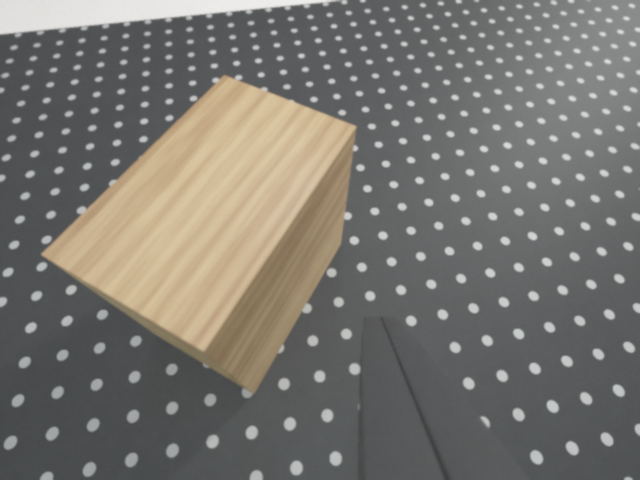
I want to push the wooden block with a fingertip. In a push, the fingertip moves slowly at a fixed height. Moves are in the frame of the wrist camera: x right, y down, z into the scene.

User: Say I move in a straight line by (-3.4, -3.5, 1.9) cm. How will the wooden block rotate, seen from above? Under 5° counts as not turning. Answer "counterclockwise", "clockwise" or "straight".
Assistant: counterclockwise

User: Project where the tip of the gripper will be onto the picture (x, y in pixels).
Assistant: (274, 212)

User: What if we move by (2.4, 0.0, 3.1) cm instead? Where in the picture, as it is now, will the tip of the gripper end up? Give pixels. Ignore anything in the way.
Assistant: (428, 304)

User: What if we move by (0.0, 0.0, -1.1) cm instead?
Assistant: (386, 331)

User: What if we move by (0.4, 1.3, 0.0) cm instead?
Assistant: (392, 364)
